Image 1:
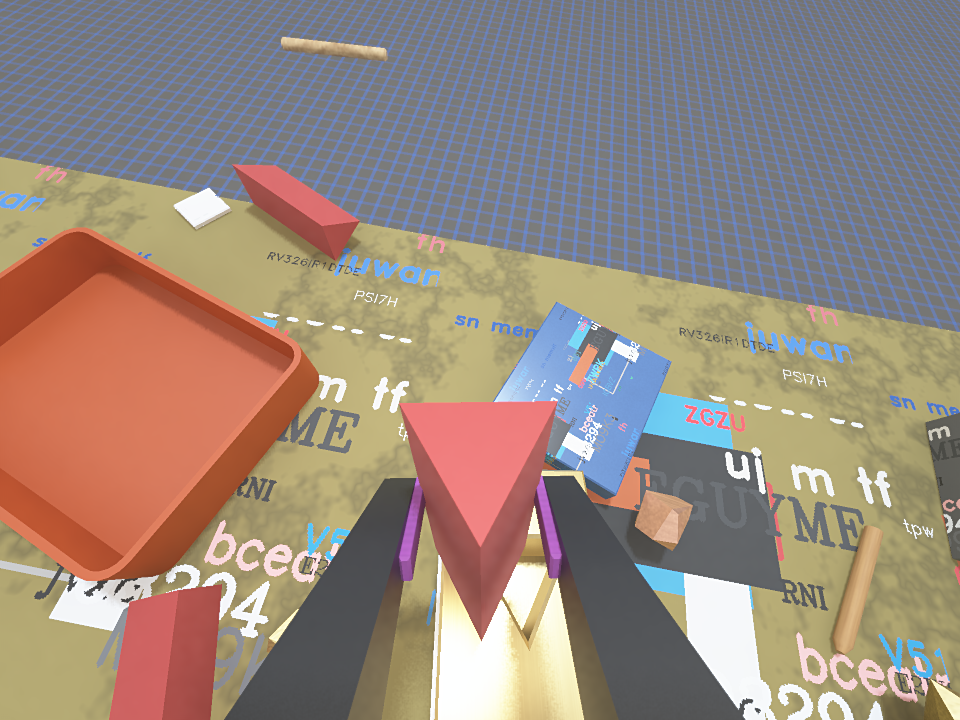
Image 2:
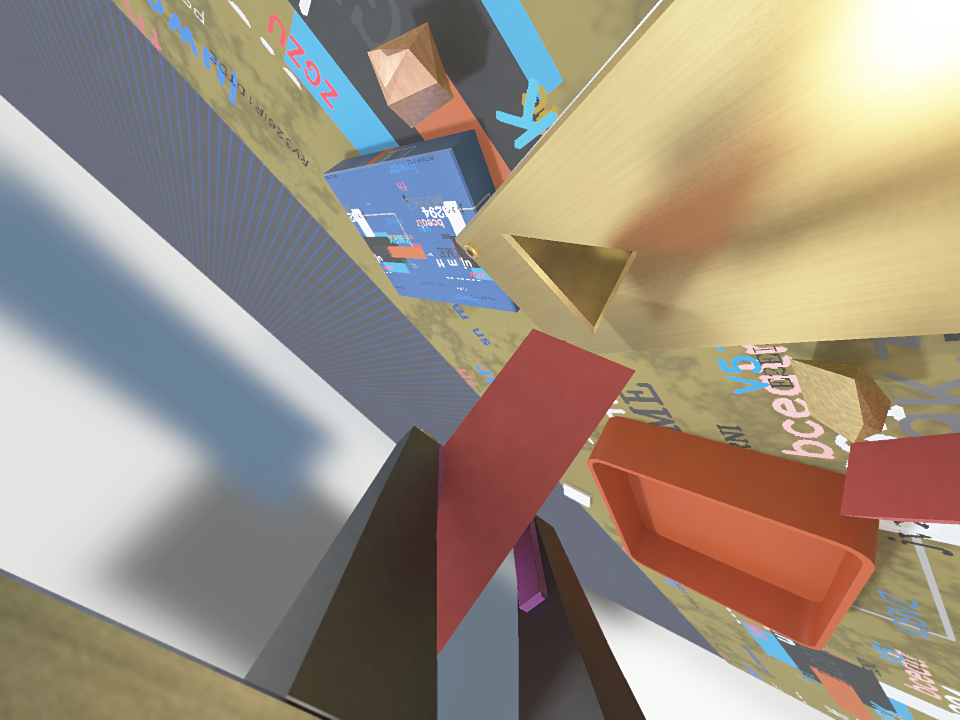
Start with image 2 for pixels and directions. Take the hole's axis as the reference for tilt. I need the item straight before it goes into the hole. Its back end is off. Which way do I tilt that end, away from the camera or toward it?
Toward the camera.
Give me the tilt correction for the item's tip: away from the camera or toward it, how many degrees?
Away from the camera, 6°
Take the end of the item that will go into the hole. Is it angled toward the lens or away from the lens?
Toward the lens
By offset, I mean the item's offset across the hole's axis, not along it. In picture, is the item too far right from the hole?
Yes
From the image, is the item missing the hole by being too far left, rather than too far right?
No
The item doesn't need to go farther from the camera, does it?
No, it doesn't.
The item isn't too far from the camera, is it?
Yes, it is.
